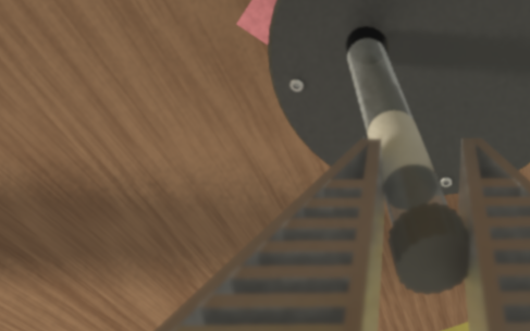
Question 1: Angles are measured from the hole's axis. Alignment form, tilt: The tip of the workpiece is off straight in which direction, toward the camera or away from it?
The tip is off straight by 4° away from the camera.

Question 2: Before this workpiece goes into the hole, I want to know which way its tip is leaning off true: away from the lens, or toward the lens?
Away from the lens

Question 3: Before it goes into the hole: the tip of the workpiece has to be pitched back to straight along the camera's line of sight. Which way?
Toward the lens

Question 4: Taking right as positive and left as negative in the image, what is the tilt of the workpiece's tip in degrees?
-9°

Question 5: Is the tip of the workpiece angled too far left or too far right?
Too far left

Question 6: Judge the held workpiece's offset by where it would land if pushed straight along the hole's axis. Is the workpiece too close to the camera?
Yes.
